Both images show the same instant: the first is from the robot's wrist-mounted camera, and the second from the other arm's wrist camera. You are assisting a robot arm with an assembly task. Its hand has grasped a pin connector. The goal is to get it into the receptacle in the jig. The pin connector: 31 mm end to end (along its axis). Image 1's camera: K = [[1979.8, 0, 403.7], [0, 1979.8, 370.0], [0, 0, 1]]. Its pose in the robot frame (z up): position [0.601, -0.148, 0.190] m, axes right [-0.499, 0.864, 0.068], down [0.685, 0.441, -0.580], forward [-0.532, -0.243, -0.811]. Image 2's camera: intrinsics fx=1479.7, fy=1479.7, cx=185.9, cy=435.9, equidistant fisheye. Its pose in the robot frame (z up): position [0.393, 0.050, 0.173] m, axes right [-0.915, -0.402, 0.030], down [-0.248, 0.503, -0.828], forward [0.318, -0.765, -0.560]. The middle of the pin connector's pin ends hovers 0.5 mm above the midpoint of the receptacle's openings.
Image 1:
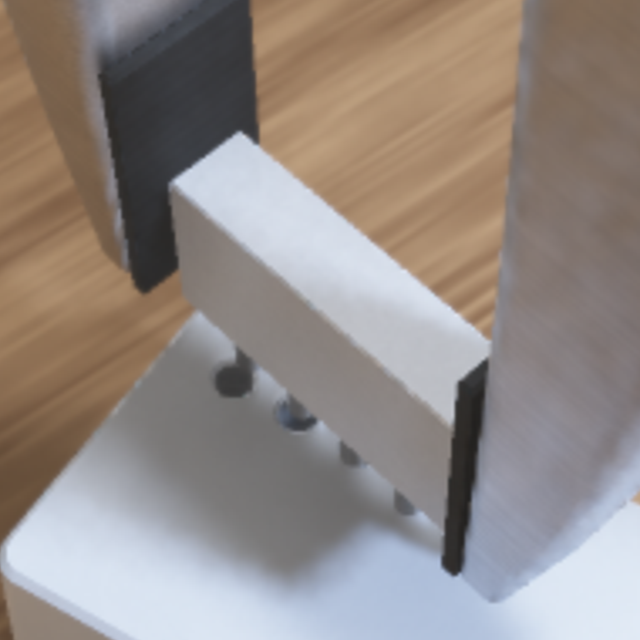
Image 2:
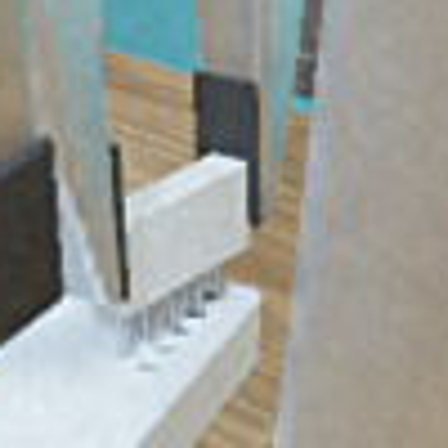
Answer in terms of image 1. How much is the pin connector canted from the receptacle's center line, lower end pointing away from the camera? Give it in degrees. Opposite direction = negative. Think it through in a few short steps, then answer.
If it were straight, the pin connector would be seen about 33° from end-on
It's seen about 29° from end-on
Its upper end leans 33 - 29 = 4° closer to the camera, so its lower end points farther from the camera
=> 4
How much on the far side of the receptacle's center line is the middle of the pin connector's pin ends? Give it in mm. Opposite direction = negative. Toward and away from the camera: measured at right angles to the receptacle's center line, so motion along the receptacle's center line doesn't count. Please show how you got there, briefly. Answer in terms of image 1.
Image 1: lower end at (355, 453), receptacle at (363, 446)
Image 2: lower end at (174, 325), receptacle at (180, 329)
Let g be the gap along the axis, d the offset away from image 1's camera, and s the offset to the right in image 1
s ≈ -0.8 mm
In image 1 it looks -0.8 mm out along the axis: 0.55 g + 0.83 d = -0.8
In image 2 it looks 0.8 mm out along the axis: 0.87 g + 0.03 d - 0.5 s = 0.8
Solving: g = 0.5 mm, d = -1.3 mm
=> -1.3
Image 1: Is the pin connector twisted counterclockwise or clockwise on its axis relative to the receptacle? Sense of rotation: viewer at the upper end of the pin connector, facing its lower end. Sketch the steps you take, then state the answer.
Across its lower end, its midline runs from (344, 462) to (365, 444)
Matched to the receptacle, that would run from (347, 464) to (362, 442)
So it's rolled about 15° clockwise
=> clockwise
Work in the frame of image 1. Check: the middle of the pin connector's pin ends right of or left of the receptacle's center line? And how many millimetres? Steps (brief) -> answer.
Lower end at (355, 453), receptacle at (363, 446)
Gap along the axis ≈ 0.5 mm
Pushed straight in, it lands at (354, 456)
Its miss has a component of 7.7 px left
Scale that way ≈ 9.6 px/mm
Offset = 7.7 / 9.6 = 0.8 mm
=> 0.8 mm left
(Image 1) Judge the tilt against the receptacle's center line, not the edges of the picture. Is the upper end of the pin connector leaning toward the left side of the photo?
Yes
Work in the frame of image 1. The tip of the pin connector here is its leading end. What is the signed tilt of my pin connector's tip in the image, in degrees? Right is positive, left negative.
2°
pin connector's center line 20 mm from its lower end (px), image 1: (355, 350)
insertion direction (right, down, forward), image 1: [-0.07, 0.58, 0.81]
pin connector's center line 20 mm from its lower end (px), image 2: (169, 239)
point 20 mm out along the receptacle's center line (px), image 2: (183, 244)
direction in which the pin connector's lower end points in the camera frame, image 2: [0.04, 0.85, 0.53]
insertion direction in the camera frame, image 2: [-0.03, 0.83, 0.56]
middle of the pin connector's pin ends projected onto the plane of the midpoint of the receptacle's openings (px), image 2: (174, 327)
